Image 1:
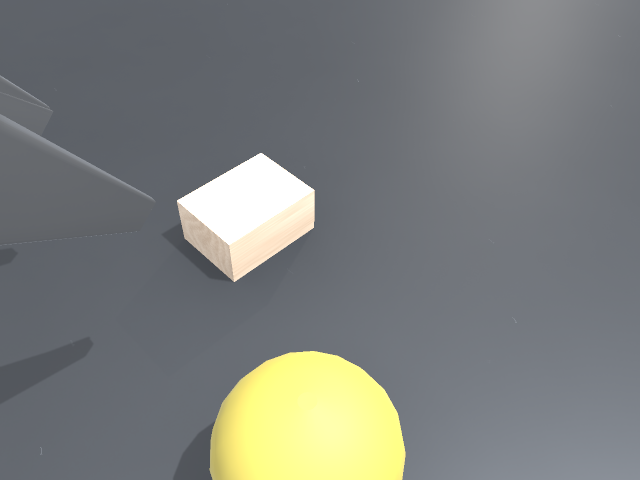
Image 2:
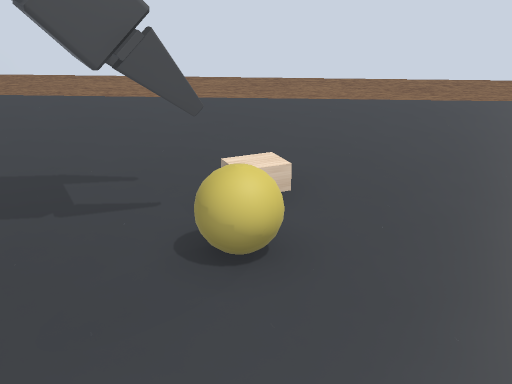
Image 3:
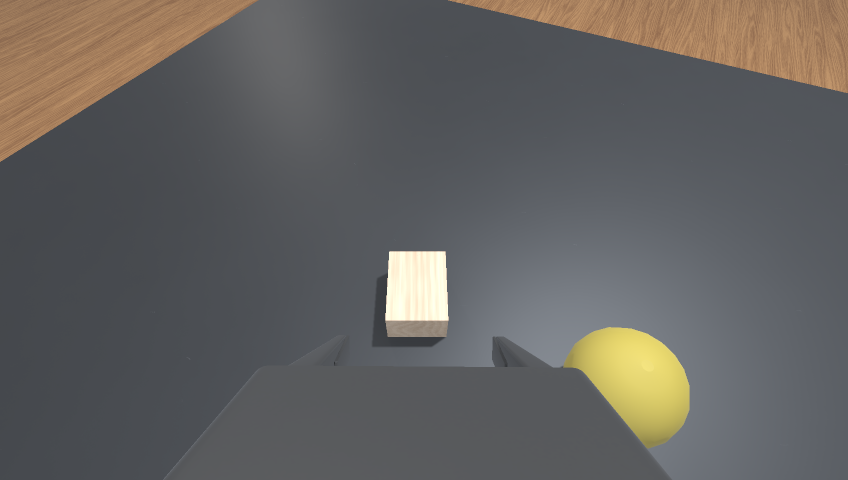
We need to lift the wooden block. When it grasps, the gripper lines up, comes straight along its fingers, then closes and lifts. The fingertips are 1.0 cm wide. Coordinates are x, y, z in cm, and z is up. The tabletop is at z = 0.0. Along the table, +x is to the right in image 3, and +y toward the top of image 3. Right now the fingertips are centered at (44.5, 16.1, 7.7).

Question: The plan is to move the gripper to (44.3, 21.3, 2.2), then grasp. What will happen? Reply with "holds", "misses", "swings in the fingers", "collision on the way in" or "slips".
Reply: holds

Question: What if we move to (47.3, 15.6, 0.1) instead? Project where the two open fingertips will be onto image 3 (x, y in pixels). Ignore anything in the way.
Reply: (417, 410) and (523, 410)

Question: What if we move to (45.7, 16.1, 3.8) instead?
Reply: (385, 378) and (505, 379)

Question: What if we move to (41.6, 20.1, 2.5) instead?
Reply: (318, 314) and (421, 315)

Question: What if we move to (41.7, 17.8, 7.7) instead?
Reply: (288, 309) and (423, 310)

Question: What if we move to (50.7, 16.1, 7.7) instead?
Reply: (502, 347) and (644, 348)

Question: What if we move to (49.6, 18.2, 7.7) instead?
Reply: (470, 302) and (603, 303)

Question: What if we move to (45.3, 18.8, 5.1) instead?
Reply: (379, 315) and (496, 316)
